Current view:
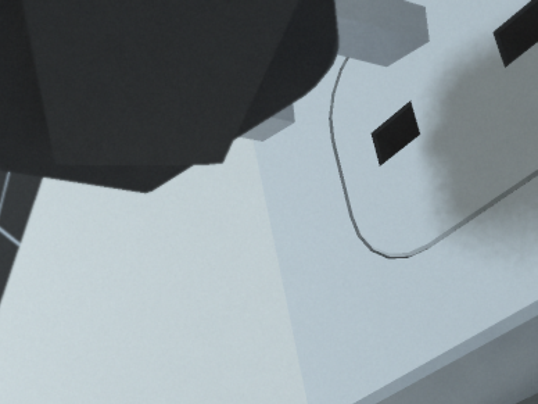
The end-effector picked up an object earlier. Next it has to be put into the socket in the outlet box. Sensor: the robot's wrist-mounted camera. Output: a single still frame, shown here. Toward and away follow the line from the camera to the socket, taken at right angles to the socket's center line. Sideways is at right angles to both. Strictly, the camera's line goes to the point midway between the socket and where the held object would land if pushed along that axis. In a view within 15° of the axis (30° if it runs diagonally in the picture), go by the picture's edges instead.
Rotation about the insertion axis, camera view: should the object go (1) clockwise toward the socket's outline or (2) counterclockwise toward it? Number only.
2
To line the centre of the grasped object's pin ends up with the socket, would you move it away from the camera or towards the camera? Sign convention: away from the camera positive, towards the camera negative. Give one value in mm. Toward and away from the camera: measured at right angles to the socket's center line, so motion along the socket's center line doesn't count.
3.3
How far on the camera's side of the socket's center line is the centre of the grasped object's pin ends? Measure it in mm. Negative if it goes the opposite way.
3.3
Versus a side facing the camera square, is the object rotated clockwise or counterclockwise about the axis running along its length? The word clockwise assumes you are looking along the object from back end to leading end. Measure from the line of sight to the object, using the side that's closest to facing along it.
Counterclockwise
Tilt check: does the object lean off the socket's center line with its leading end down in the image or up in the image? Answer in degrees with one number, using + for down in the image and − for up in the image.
-2
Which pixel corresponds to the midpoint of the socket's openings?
[455, 84]
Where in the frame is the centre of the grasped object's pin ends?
[340, 81]
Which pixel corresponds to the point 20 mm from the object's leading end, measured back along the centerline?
[196, 46]
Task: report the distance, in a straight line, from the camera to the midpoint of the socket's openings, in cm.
14.9 cm
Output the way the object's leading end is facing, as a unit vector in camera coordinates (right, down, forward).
[0.87, 0.07, 0.48]
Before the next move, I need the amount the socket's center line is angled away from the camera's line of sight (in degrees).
47
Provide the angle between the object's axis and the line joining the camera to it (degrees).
51
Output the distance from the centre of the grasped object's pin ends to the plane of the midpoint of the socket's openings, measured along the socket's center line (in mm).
20.0
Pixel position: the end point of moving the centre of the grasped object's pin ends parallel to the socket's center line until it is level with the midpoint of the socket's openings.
[462, 117]
